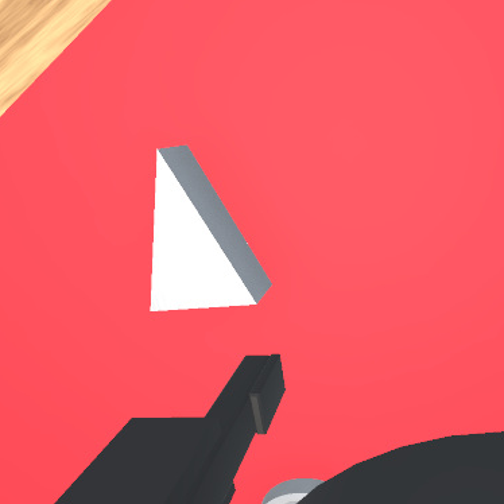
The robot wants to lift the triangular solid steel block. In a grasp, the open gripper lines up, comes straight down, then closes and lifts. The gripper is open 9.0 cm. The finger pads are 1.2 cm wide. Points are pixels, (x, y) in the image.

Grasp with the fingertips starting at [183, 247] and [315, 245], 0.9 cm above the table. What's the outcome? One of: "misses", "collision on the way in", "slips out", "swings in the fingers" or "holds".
collision on the way in
